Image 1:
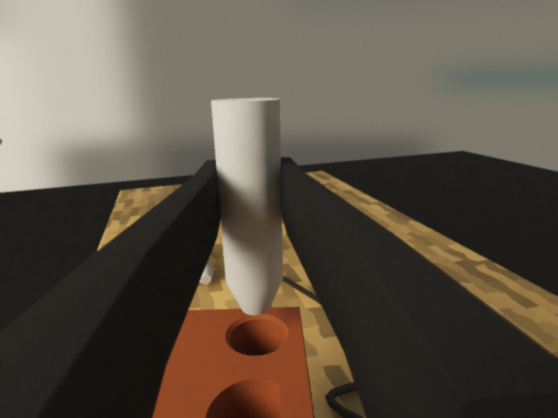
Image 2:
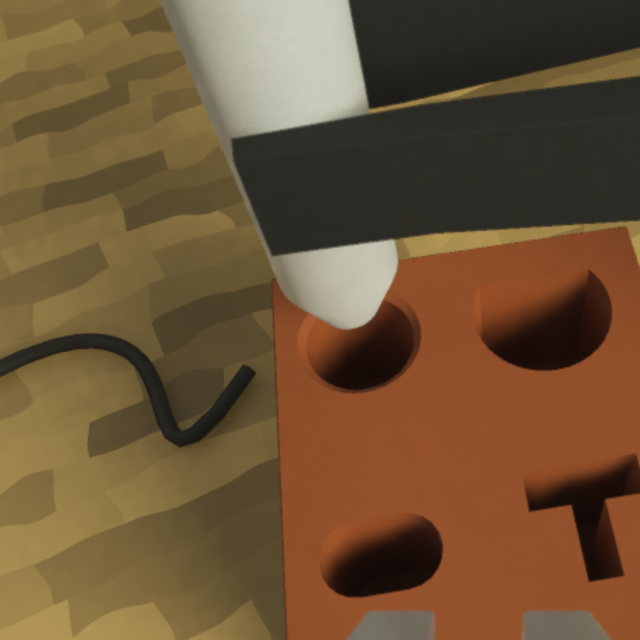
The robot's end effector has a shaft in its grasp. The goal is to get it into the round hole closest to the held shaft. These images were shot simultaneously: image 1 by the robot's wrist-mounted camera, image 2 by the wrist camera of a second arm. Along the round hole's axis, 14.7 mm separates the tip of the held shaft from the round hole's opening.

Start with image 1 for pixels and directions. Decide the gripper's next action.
It's lined up and straight, so push it straight in.
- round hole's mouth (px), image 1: (257, 333)
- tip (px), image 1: (256, 306)
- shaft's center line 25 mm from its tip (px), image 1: (253, 256)
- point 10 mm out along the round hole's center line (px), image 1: (256, 315)
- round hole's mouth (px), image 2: (359, 337)
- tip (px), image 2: (349, 303)
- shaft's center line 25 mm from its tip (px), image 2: (328, 233)
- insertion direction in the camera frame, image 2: [0.03, 0.52, 0.86]
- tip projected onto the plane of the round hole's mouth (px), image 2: (359, 337)
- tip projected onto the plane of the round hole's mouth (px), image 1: (257, 333)
